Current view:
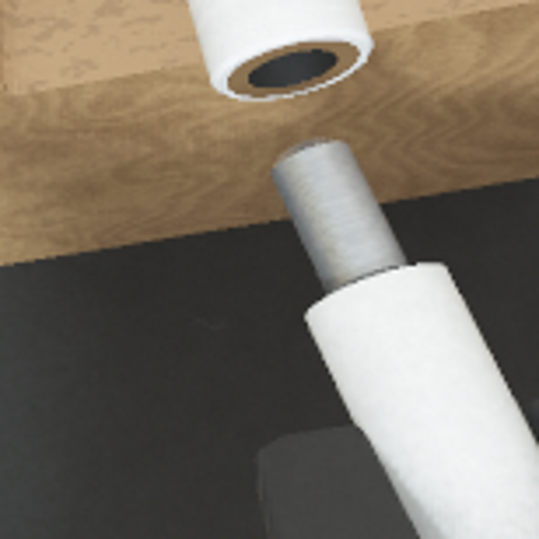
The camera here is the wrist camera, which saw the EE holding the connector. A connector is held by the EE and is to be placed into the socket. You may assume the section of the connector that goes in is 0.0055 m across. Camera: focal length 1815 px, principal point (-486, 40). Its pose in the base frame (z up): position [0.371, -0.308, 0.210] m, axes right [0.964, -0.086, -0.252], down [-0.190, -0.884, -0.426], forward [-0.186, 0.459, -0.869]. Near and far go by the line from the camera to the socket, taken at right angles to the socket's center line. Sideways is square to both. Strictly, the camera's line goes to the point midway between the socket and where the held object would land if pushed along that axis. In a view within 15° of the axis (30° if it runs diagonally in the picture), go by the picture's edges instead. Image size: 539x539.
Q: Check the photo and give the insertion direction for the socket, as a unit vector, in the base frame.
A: [0.00, 1.00, 0.00]
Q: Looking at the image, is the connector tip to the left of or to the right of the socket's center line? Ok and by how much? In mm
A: 0.8 mm left
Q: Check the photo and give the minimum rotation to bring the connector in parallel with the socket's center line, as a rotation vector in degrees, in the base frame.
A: [0, 0, -8]
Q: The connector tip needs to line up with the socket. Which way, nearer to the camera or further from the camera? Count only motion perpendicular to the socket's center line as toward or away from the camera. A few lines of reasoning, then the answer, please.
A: Tip at (304, 150), socket at (292, 68)
Gap along the axis ≈ 4.4 mm
Pushed straight in, it lands at (287, 95)
Its miss has a component of 23.9 px further from the camera
Scale that way ≈ 5.32 px/mm
Offset = 23.9 / 5.32 = 4.5 mm
=> nearer
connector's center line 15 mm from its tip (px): (402, 349)
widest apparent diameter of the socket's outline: 93 px
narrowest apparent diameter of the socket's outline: 32 px
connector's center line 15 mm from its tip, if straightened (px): (369, 356)
